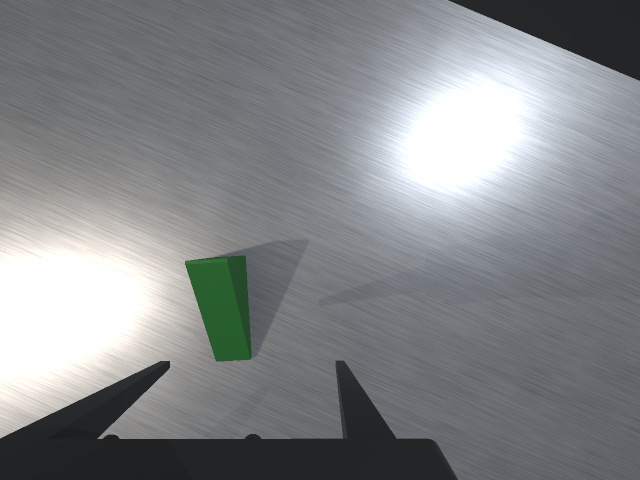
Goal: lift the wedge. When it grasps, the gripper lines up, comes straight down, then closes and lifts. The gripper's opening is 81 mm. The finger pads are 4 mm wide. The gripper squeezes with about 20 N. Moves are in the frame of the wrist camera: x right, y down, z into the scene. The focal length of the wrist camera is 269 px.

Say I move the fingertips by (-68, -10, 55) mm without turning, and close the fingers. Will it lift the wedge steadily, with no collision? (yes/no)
no

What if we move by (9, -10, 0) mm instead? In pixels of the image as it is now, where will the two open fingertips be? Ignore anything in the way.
(188, 344) and (354, 343)

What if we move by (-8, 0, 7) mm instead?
(161, 358) and (318, 357)

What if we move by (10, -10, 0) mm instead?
(190, 344) and (356, 343)

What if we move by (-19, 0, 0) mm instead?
(130, 364) and (295, 363)

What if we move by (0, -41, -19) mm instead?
(144, 287) and (338, 287)

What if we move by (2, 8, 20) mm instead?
(192, 362) and (336, 362)
